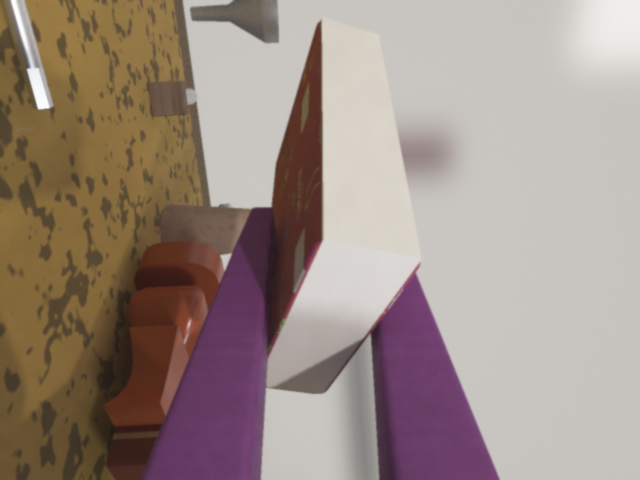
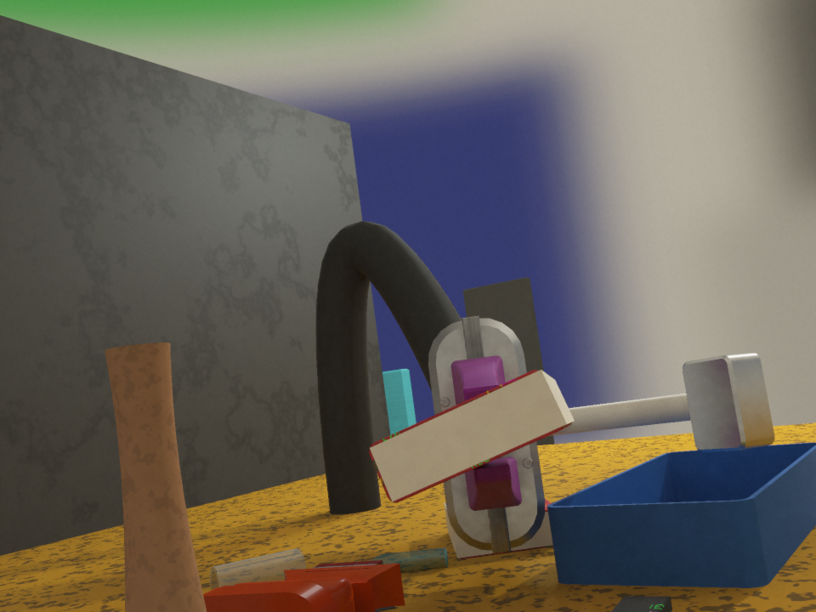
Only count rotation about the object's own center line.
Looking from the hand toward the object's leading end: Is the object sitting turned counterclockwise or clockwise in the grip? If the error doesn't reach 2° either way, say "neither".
Clockwise
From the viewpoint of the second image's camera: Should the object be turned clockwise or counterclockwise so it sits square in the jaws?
Clockwise
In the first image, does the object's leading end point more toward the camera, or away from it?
Away
